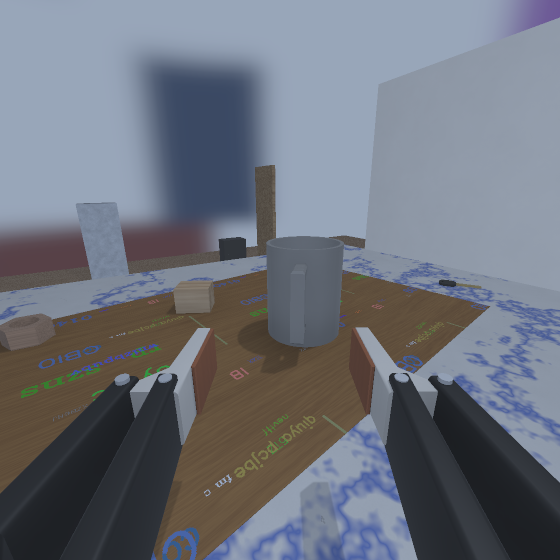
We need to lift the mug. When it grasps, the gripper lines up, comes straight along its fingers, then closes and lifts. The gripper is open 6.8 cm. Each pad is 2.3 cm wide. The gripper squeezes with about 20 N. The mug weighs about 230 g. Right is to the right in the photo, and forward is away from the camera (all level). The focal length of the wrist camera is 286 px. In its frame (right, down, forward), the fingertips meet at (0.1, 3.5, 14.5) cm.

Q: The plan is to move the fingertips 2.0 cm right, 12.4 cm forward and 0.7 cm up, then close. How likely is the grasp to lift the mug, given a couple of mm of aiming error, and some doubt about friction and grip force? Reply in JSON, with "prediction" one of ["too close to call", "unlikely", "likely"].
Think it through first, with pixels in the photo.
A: Open fingertips: (265, 268) and (340, 268)
Their height above the table: 8.0 cm
Way in: clear.
The fingers overlap it by 3.0 cm from their tips.
Width at the pads: 1.2 cm
Once gripped, the pads press on it head-on.
Weight: about 230 g
Center of mass: (303, 295)
The pads can hold that.
Answer: {"prediction": "likely"}
